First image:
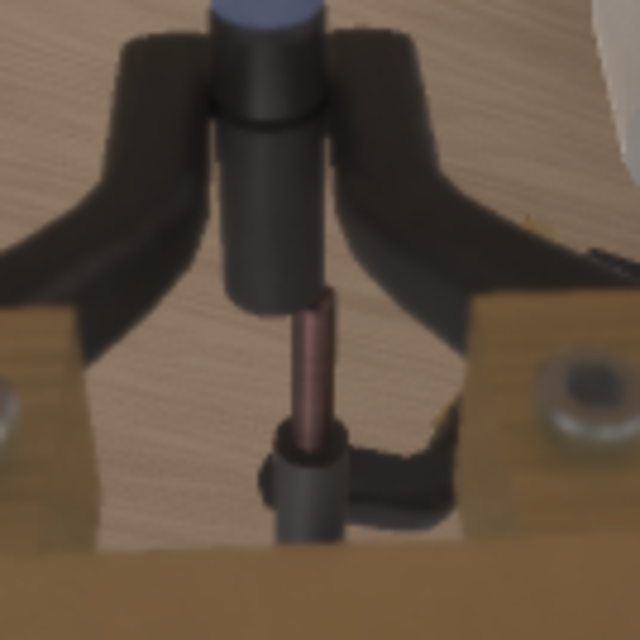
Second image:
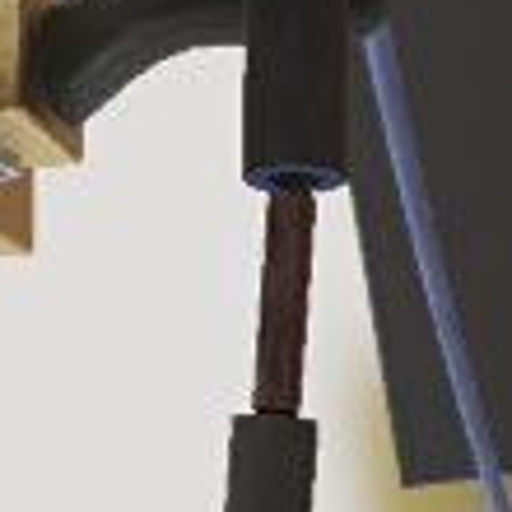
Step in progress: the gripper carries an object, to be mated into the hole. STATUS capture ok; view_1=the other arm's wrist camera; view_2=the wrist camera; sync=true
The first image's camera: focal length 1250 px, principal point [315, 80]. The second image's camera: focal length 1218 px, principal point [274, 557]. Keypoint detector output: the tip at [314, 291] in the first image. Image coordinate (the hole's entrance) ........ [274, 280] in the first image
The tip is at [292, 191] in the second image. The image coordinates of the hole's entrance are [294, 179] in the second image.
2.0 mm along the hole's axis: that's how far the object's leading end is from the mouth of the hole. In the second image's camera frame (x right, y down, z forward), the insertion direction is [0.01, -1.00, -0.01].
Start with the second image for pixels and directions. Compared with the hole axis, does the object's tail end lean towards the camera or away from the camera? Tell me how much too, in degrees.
away, 2°
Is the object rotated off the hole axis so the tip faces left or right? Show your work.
Tip at [292, 191]
20 mm back along its center line: [273, 443]
If it were straight, that would be at [289, 443]
The difference has a component of 16.2 px left
At about 12.56 px/mm, that's 16.2 / 12.56 = 1.3 mm
Its tail end leans asin(1.3 / 20) = 4° that way, so its tip points right
So: right
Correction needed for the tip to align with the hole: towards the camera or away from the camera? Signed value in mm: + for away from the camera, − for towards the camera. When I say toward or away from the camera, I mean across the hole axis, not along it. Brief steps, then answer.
The second image: tip at [292, 191], hole at [294, 179]
The first image: tip at [314, 291], hole at [274, 280]
Let g be the gap along the axis, d the offset away from the second image's camera, and s the offset to the right in the second image
s ≈ -0.1 mm
In the second image it looks 0.9 mm out along the axis: 0.96 g + 0.29 d = 0.9
In the first image it looks 3.5 mm across the axis (right is positive): -0.98 d - 0.19 s = 3.5
Solving: g = 2.0 mm, d = -3.6 mm
So: 3.6
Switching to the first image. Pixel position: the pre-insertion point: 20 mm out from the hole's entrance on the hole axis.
[277, 434]
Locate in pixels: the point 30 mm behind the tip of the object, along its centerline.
[309, 525]
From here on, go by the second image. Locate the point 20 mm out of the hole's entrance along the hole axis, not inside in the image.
[291, 423]
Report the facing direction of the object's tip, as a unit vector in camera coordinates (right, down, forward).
[0.08, -1.00, -0.04]
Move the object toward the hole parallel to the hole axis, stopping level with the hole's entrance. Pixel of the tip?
[293, 166]
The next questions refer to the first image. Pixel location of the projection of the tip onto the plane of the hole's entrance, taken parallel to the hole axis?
[314, 274]
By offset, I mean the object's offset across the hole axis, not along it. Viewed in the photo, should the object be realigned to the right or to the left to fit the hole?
Left
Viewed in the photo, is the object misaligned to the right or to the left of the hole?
Right
